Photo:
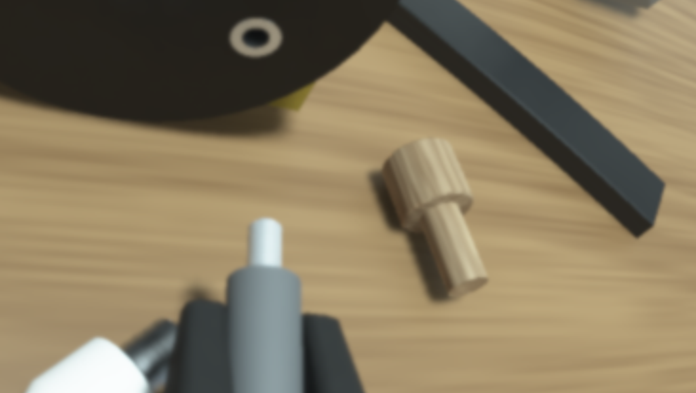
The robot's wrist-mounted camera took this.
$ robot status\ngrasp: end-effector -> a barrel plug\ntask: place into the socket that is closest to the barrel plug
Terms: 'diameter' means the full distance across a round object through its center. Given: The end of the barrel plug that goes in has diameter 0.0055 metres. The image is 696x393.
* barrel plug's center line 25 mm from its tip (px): (262, 367)
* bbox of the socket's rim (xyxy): [241, 27, 270, 48]
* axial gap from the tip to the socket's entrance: 44.1 mm
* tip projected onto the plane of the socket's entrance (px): (259, 39)
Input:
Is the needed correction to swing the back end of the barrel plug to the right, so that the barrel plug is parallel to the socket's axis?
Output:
yes
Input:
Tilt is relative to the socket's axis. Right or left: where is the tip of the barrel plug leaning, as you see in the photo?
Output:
right
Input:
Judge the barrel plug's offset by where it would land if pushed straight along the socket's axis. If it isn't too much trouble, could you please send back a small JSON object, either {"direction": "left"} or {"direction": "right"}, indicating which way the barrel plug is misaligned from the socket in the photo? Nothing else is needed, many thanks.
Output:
{"direction": "right"}
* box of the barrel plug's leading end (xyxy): [253, 218, 276, 231]
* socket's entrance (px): (255, 37)
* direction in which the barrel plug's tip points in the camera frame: [-0.03, -0.83, 0.56]
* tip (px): (265, 225)
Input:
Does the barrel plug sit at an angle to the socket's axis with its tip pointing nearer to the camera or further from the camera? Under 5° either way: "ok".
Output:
ok
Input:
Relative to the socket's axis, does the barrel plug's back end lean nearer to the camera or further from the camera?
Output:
nearer
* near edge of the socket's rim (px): (255, 27)
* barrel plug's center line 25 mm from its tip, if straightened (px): (271, 369)
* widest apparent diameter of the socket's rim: 29 px
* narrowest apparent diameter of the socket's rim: 21 px
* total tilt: 3°
